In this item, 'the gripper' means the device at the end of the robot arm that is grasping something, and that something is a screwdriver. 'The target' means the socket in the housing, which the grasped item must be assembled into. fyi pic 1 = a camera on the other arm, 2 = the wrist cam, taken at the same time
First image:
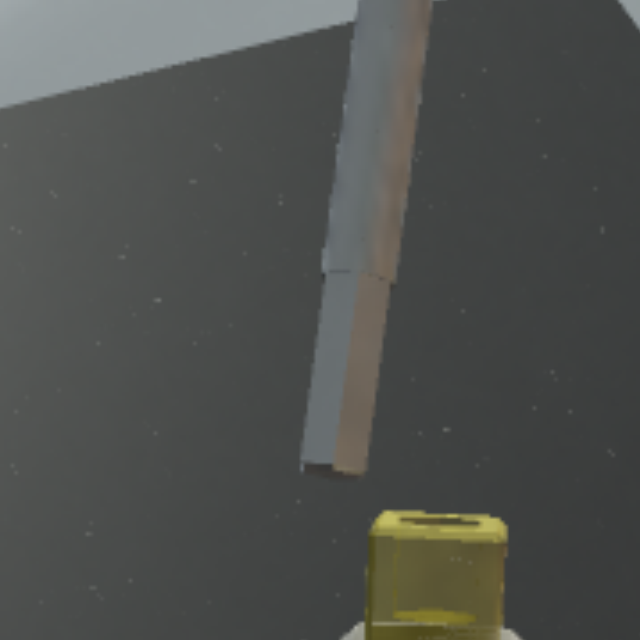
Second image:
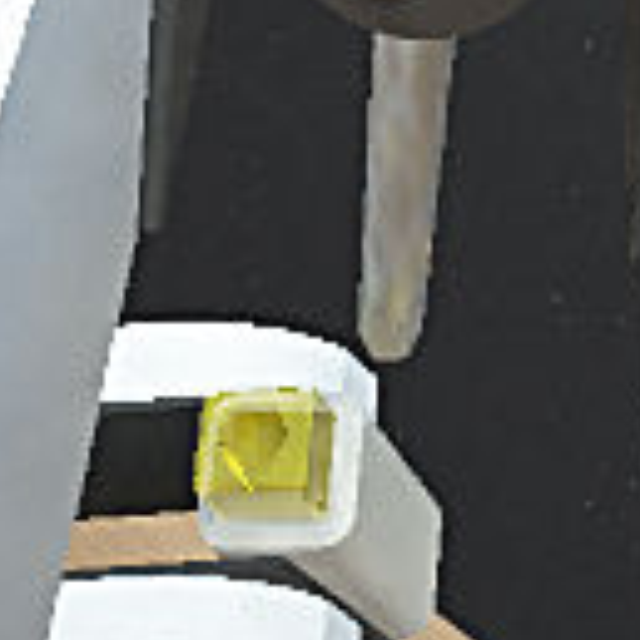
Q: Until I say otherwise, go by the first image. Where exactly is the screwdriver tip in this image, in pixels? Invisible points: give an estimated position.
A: (331, 474)
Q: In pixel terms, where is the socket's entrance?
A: (439, 521)
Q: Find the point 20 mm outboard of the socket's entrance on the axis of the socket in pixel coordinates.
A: (460, 87)
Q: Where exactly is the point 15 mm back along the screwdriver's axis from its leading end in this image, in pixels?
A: (370, 185)
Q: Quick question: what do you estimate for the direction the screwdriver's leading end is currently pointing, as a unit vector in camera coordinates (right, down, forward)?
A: [-0.12, 0.99, -0.12]
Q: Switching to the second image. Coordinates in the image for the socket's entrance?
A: (252, 436)
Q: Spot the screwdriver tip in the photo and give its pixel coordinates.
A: (389, 331)
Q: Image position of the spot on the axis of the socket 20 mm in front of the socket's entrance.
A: (155, 324)
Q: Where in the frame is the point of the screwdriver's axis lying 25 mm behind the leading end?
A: (399, 214)
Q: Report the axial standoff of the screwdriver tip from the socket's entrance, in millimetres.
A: 1.1
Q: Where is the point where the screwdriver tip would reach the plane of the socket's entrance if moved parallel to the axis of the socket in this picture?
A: (394, 337)
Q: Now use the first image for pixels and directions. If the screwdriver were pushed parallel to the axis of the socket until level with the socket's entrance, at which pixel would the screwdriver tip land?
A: (330, 496)
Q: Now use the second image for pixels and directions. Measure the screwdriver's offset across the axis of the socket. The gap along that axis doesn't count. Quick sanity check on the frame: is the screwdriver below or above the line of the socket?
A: Above
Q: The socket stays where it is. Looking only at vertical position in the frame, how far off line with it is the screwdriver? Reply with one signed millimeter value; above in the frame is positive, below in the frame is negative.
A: +5.4 mm
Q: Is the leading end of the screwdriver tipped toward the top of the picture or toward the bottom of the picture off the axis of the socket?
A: Up
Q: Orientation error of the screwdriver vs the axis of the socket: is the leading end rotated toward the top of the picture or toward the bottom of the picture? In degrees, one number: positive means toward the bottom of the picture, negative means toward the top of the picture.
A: -5
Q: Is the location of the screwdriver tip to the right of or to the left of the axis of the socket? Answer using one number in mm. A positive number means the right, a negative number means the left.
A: 8.3
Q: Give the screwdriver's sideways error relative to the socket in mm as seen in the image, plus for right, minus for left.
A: +8.3 mm
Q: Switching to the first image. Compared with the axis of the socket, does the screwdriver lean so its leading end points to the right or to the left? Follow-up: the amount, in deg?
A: 5° left
